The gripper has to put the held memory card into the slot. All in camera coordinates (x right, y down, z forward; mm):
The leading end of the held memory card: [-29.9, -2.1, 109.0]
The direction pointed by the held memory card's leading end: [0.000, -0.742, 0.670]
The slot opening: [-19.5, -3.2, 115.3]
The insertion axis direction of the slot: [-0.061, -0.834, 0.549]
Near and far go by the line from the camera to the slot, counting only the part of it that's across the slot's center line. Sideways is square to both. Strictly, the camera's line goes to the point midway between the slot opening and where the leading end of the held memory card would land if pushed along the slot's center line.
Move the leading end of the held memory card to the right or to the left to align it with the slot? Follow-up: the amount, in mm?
11.4 mm right

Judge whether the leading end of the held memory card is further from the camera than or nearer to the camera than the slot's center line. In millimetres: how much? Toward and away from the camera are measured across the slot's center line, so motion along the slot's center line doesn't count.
2.2 mm nearer

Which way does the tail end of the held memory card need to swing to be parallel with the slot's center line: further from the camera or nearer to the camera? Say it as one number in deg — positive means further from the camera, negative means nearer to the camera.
8

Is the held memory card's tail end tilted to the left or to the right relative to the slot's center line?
Left
